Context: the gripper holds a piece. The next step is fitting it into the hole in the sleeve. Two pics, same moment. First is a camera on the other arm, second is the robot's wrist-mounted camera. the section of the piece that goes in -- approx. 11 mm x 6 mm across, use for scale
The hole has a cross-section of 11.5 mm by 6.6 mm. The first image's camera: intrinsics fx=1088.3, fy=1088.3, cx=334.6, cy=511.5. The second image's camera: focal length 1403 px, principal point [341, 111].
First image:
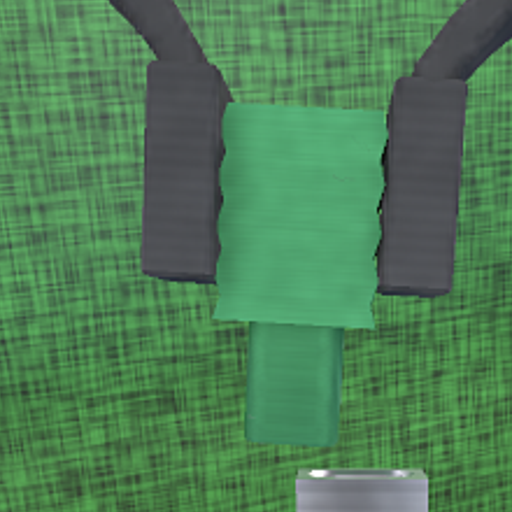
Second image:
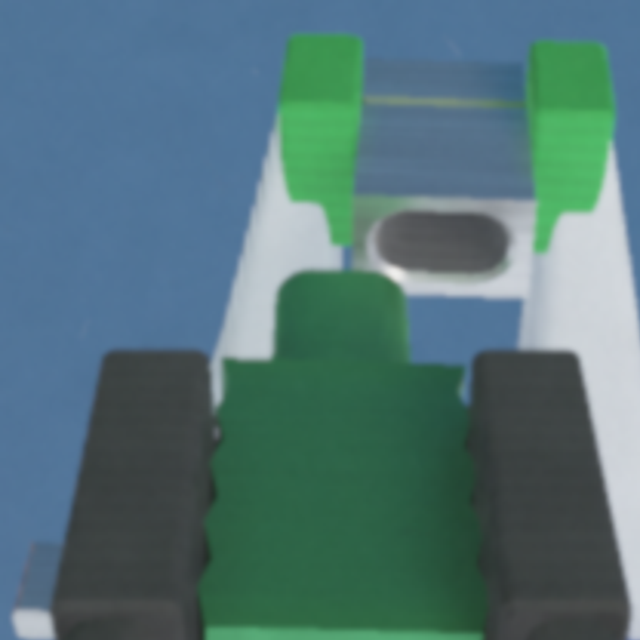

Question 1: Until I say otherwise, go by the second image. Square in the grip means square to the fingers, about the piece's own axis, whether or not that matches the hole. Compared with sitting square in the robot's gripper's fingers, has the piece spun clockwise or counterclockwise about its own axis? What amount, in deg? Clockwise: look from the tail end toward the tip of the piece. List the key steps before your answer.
Across its tip, its midline runs from [279, 294] to [402, 297]
Square in the fingers, that would run from [279, 296] to [403, 296]
So it's rolled about 2° clockwise
So: 2° clockwise
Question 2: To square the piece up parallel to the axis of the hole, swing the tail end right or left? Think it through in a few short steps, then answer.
Tip at [341, 296]
30 mm back along its center line: [341, 595]
If it were straight, that would be at [313, 590]
The difference has a component of 28.3 px right
At about 15.32 px/mm, that's 28.3 / 15.32 = 1.8 mm
Its tail end leans asin(1.8 / 30) = 3° that way, so its tip points left
So: Left
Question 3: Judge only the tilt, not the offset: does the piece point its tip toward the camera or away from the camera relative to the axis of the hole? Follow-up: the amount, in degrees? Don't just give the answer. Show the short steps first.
If it were straight, the piece would be seen about 40° from end-on
It's seen about 40° from end-on
Its tail end leans 40 - 40 = 0°
So: 0°
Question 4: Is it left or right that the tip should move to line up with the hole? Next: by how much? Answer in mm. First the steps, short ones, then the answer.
Tip at [341, 296], hole at [441, 247]
Gap along the axis ≈ 4.0 mm
Pushed straight in, it lands at [344, 266]
Its miss has a component of 96.8 px left
Scale that way ≈ 11.76 px/mm
Offset = 96.8 / 11.76 = 8.2 mm
So: 8.2 mm right
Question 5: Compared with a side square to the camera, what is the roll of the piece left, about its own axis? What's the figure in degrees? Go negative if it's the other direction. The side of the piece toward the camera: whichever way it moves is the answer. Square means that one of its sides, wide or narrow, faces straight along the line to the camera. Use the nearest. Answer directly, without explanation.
-2
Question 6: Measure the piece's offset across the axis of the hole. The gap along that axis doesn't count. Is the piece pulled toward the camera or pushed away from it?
pushed
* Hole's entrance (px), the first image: [361, 473]
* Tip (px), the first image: [290, 442]
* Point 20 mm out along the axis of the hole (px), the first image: [361, 303]
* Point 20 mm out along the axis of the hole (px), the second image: [441, 415]
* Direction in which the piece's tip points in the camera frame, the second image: [0.00, -0.54, 0.84]
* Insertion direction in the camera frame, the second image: [0.06, -0.53, 0.85]
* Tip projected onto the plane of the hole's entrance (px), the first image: [290, 476]
